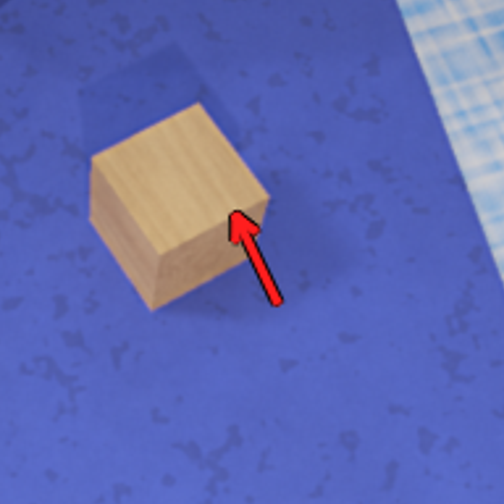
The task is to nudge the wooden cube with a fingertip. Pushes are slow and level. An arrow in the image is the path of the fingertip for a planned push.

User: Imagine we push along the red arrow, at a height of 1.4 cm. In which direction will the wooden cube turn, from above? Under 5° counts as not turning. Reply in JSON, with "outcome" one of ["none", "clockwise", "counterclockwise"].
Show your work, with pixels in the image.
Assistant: The push goes from (277, 301) to (236, 216).
In the image, it goes mostly up.
The center of mass is at (174, 209).
The push's line passes right of the center of mass.
Pushing up, right of the center of mass, turns it counterclockwise.
Answer: {"outcome": "counterclockwise"}
